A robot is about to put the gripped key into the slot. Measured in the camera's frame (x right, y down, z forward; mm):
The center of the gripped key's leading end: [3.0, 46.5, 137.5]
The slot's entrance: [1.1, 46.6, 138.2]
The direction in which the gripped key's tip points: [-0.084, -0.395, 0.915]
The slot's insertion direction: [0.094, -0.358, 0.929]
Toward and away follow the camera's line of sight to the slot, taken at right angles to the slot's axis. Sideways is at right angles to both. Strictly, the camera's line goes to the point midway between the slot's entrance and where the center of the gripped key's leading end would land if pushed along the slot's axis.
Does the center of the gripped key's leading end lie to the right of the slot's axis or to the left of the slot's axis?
right
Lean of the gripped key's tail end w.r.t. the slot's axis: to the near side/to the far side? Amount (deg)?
far side, 1°
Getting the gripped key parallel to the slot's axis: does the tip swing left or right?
right
